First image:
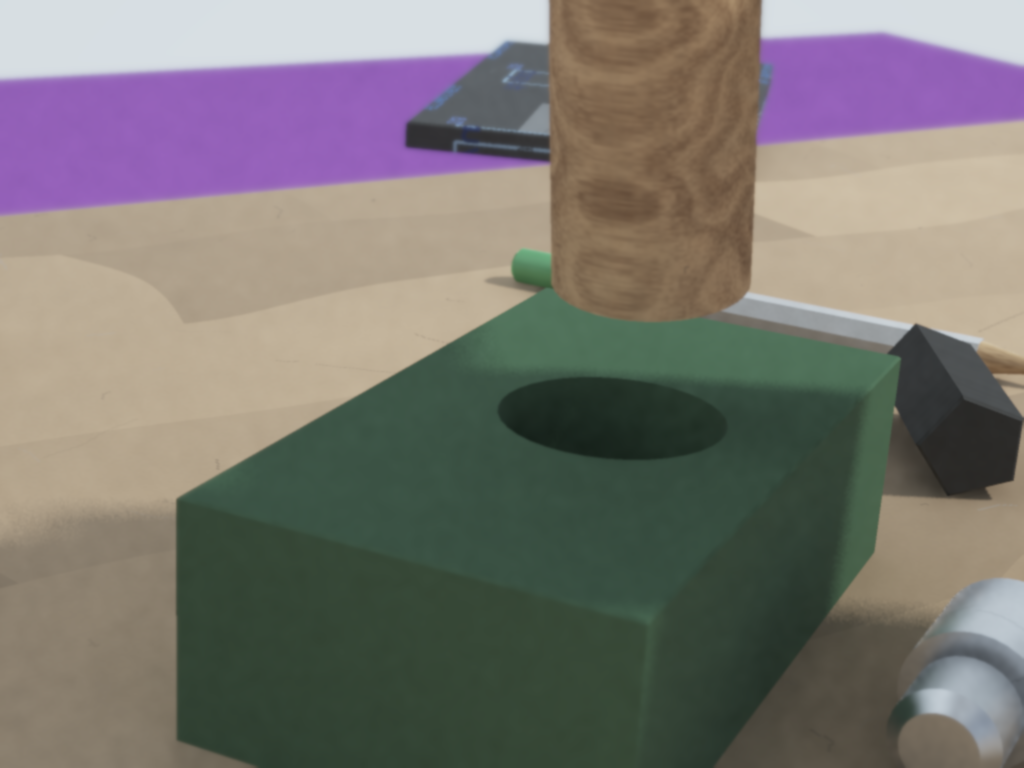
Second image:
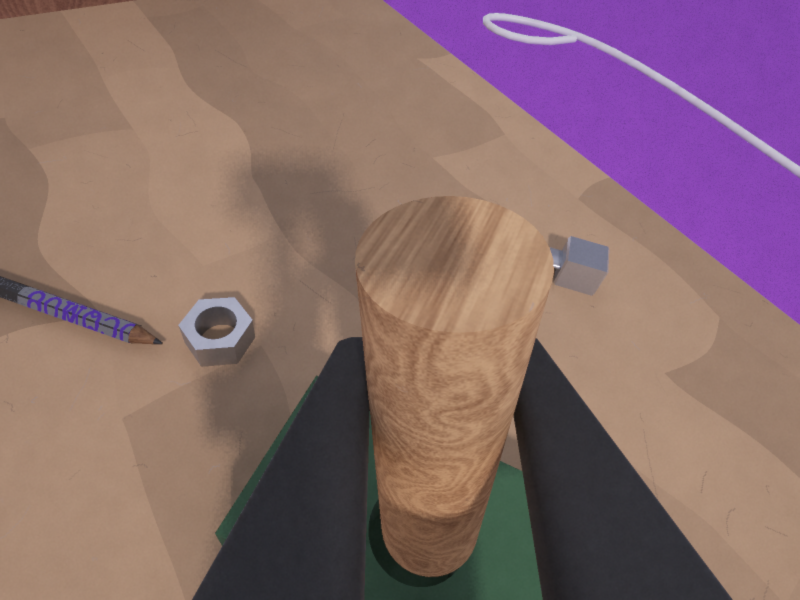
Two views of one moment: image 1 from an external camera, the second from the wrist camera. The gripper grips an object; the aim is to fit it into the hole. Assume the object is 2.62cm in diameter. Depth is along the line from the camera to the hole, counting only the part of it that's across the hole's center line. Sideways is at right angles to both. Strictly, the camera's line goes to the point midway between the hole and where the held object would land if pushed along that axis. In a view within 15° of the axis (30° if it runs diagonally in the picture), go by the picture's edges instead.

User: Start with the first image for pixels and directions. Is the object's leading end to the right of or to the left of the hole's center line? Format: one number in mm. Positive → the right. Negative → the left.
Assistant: 3.5
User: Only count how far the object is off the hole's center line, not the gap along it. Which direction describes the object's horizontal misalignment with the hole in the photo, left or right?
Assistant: Right
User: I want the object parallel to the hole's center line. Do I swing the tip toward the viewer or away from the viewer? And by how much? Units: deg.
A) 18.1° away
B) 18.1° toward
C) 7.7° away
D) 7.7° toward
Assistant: D
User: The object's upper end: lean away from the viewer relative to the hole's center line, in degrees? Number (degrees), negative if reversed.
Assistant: -7.7
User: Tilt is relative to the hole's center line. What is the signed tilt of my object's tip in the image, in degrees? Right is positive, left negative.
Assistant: 3.8°
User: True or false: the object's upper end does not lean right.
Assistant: true
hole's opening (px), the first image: [612, 416]
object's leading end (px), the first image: [650, 279]
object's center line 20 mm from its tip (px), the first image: [652, 134]
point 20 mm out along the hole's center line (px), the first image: [624, 274]
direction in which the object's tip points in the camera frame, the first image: [0.02, 0.89, 0.46]
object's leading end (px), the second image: [429, 524]
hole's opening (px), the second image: [419, 530]
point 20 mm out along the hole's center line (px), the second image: [429, 510]
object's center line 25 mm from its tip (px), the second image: [433, 486]
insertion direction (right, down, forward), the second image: [-0.12, 0.61, 0.78]
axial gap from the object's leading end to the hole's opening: 19.6 mm
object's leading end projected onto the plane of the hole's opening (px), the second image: [418, 542]
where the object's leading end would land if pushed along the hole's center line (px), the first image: [638, 418]
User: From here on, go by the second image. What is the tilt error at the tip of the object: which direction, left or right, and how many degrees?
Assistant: Right, 8.6°
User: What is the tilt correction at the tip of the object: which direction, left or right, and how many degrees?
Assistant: Left, 8.6°
